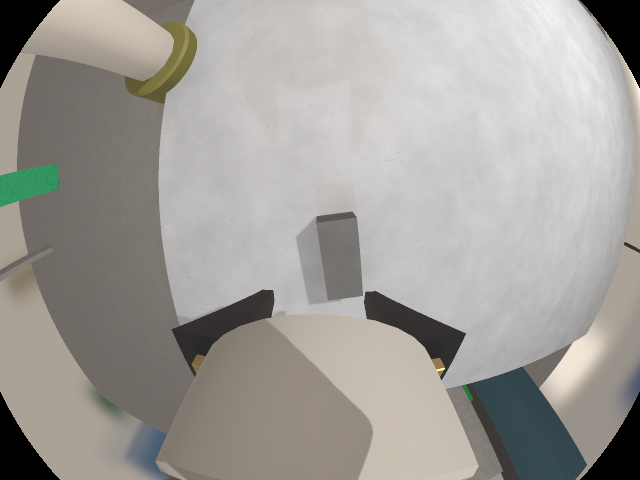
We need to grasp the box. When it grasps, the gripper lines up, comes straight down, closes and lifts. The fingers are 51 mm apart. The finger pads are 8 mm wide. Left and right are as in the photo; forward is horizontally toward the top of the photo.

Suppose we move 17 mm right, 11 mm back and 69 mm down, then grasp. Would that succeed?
Yes.
